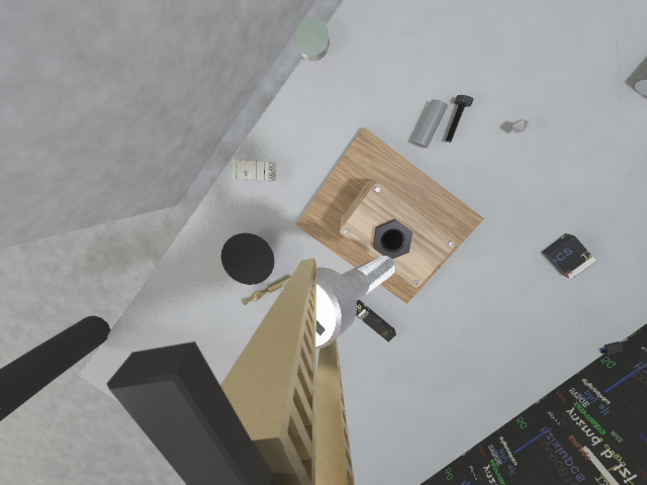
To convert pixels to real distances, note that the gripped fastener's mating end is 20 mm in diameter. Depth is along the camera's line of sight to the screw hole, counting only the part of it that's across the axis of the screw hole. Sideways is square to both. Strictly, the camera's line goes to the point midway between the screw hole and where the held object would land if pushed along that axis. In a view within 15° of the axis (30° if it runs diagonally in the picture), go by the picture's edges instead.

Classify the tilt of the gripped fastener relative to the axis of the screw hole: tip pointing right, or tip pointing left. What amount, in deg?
right, 20°
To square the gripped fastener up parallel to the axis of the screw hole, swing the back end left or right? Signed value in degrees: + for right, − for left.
+20
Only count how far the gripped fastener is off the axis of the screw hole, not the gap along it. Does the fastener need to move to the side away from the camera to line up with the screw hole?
No
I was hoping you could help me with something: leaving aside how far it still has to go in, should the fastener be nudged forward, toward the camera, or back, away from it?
forward
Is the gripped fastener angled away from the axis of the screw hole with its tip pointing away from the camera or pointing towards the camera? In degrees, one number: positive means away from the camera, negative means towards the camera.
+18
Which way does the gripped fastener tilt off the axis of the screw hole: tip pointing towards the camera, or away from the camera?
away
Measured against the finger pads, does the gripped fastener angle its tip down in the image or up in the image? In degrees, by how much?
down, 22°
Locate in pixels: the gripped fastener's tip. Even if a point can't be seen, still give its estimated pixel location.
(384, 266)
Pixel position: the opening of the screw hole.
(392, 240)
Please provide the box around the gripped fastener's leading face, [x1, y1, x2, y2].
[374, 256, 395, 277]
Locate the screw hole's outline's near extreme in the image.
(388, 231)
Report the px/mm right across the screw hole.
1.0
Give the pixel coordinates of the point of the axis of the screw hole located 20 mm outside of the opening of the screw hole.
(396, 246)
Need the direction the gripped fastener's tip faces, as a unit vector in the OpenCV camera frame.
[0.50, -0.12, 0.86]
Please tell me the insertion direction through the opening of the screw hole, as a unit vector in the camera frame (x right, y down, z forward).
[0.08, -0.26, 0.96]
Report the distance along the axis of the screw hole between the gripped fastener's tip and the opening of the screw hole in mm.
Can't tell exactly at this size: about 24 to 55 mm. A closer look would help.
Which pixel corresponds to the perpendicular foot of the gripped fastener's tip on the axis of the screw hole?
(401, 254)
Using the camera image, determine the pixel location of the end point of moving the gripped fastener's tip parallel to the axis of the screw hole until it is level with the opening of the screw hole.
(379, 251)
